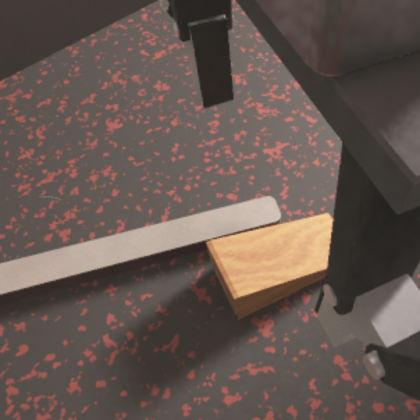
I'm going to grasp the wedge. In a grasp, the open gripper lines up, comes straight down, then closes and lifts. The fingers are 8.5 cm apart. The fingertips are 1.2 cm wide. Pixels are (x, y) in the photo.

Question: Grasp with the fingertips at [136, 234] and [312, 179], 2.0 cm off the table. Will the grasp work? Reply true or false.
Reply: false
